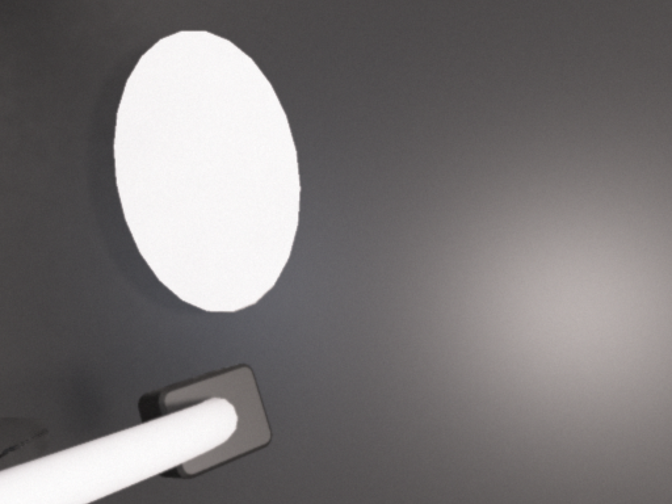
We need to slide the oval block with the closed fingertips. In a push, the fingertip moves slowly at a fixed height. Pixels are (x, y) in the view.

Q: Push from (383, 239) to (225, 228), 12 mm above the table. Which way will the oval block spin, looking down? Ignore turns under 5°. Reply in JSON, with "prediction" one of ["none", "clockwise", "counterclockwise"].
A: {"prediction": "clockwise"}
